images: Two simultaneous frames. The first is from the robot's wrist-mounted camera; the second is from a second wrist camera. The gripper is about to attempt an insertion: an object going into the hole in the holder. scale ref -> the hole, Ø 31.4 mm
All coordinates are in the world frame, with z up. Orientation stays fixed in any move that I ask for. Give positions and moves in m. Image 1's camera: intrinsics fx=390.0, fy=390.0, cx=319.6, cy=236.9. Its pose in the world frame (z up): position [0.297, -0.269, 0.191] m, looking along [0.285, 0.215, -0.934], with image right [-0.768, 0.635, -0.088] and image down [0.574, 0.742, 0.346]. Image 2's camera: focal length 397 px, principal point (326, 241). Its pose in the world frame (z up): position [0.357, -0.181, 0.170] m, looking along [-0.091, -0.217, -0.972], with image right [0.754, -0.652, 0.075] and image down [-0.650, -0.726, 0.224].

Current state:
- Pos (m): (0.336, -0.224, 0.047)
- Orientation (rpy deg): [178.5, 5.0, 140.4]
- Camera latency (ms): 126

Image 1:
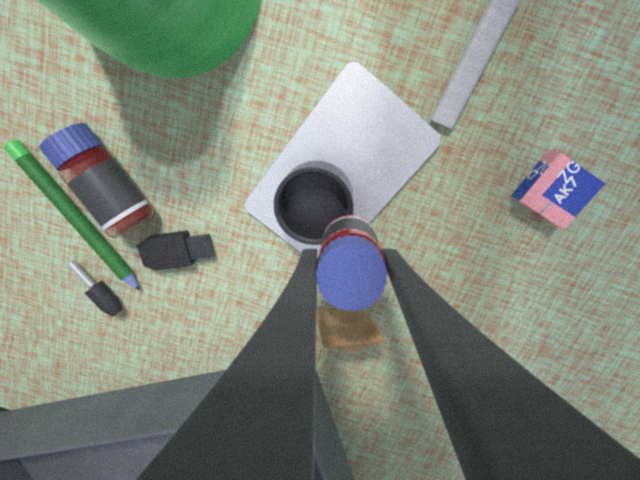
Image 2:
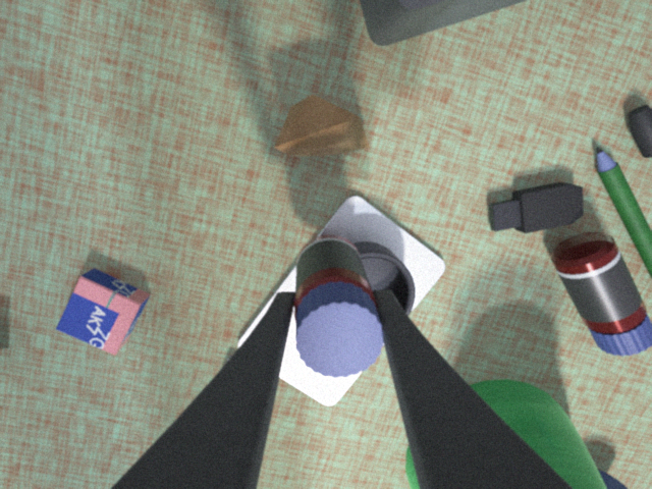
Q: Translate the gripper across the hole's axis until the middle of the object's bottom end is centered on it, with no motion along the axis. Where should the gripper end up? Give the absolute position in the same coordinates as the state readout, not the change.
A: (0.340, -0.246, 0.047)
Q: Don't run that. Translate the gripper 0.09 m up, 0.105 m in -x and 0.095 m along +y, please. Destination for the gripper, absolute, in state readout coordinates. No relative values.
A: (0.231, -0.129, 0.137)
